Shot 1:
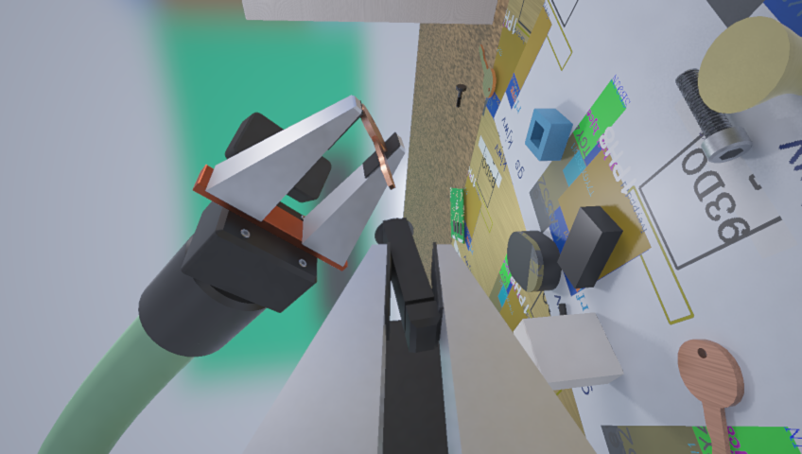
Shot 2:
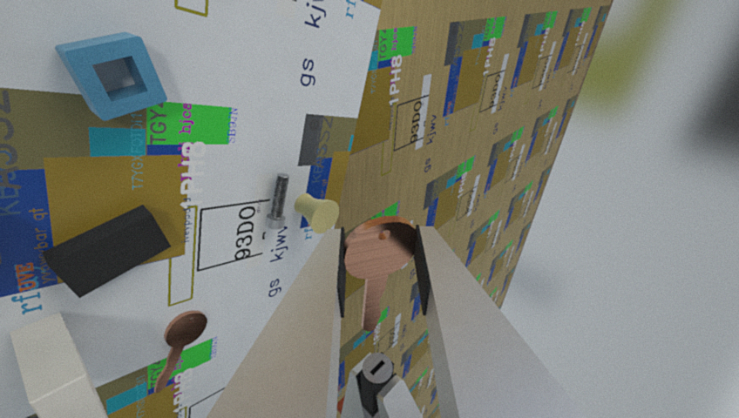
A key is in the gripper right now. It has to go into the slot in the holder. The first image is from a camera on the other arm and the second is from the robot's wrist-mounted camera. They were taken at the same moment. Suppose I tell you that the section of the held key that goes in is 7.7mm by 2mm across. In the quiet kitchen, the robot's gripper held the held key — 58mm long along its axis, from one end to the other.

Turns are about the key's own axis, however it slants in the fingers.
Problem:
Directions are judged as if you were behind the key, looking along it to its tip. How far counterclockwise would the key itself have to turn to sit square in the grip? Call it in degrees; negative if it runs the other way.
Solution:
-18

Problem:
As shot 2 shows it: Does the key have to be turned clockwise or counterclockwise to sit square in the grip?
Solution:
Clockwise

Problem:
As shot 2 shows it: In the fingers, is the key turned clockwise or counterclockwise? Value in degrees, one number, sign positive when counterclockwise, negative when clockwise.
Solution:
18
